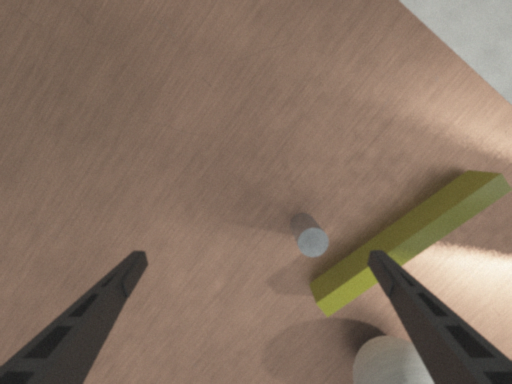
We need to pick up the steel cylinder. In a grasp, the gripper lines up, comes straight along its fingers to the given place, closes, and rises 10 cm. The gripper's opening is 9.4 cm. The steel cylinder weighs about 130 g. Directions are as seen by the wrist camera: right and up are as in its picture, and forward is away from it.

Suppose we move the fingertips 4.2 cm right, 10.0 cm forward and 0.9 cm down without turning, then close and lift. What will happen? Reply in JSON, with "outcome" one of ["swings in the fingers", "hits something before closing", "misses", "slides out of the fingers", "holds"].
{"outcome": "holds"}

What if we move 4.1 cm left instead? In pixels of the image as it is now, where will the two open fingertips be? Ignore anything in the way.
[50, 257] and [270, 256]

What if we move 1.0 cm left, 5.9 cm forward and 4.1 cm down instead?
[172, 294] and [312, 294]

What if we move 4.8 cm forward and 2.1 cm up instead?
[182, 203] and [332, 202]

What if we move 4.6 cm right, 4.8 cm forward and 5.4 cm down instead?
[255, 323] and [405, 323]

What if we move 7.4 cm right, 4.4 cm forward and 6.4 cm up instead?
[301, 132] and [457, 131]

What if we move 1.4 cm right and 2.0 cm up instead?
[179, 210] and [400, 209]

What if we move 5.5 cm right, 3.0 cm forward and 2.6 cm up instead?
[272, 195] and [443, 194]

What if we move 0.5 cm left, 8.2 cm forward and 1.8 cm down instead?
[188, 251] and [311, 251]
